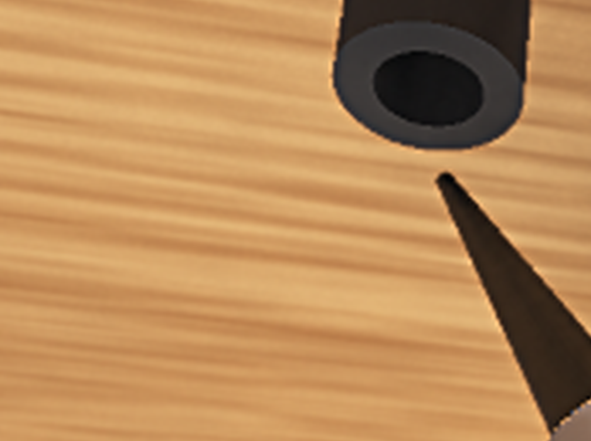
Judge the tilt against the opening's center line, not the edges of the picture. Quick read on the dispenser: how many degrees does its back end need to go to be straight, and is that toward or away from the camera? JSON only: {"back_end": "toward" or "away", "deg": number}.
{"back_end": "away", "deg": 18}
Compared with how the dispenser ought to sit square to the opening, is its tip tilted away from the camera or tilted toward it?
Away from the camera
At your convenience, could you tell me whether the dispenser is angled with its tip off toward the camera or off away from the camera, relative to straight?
Away
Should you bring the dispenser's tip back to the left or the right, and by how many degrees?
The right, 25°
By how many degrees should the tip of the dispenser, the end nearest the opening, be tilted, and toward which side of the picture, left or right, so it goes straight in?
25° to the right
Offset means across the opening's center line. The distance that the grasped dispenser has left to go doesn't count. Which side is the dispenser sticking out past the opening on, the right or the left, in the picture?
right
